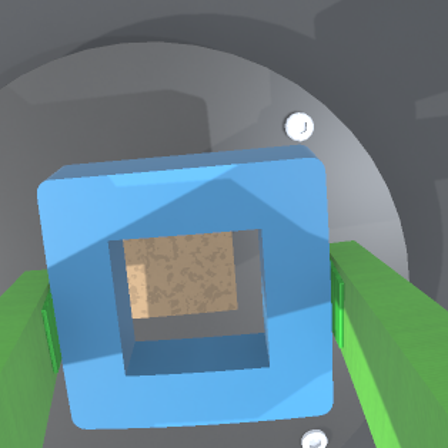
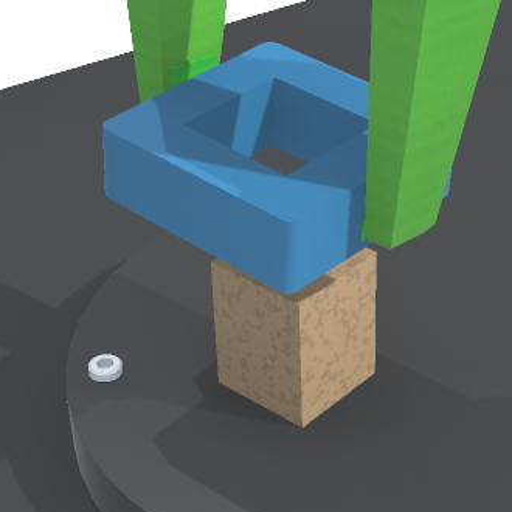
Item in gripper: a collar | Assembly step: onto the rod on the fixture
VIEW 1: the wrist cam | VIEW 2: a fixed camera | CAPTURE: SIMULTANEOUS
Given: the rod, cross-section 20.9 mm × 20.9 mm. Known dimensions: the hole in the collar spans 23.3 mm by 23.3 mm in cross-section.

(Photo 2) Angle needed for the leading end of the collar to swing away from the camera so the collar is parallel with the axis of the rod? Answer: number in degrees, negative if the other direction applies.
-1

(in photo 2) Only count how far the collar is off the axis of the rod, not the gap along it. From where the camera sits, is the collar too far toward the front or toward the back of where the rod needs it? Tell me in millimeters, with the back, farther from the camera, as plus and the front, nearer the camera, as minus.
+1 mm

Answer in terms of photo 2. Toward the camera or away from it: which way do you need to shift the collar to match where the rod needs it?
Toward

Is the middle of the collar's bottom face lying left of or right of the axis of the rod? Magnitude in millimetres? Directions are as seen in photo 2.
3 mm left

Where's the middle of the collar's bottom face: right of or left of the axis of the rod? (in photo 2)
left
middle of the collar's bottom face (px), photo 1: (193, 277)
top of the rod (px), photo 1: (179, 264)
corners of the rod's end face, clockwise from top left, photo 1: (120, 216), (229, 206), (237, 309), (131, 318)
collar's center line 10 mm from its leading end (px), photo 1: (191, 297)
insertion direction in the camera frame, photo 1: [0.03, -0.10, 0.99]
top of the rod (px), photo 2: (293, 256)
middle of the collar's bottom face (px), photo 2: (277, 193)
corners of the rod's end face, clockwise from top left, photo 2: (210, 262), (287, 212), (376, 251), (299, 305)
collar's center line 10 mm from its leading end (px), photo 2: (279, 143)
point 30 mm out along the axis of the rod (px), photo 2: (289, 107)
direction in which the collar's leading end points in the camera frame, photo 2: [-0.01, 0.78, 0.63]
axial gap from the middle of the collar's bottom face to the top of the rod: 13 mm
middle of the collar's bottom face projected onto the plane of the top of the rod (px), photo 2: (279, 254)
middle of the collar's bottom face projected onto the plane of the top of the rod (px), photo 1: (192, 258)

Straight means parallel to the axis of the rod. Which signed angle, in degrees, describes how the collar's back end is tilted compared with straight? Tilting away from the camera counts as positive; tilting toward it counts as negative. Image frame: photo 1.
+2°

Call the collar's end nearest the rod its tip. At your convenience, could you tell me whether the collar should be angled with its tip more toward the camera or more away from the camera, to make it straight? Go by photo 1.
Away

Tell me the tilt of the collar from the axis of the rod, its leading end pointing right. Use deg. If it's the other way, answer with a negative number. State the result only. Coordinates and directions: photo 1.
3

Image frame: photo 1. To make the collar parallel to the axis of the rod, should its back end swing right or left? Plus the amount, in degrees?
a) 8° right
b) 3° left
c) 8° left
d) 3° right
d
